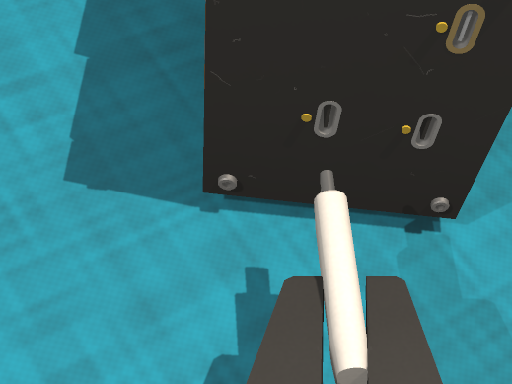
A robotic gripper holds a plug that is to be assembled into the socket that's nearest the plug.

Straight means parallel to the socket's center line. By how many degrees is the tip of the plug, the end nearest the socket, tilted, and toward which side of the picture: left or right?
7° to the left
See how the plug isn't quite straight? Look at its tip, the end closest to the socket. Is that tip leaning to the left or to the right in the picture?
Left
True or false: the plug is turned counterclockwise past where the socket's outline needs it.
True
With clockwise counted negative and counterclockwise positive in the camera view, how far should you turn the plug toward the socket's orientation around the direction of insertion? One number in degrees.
-10°
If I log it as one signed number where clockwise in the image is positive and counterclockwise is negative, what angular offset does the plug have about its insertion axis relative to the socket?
-10°
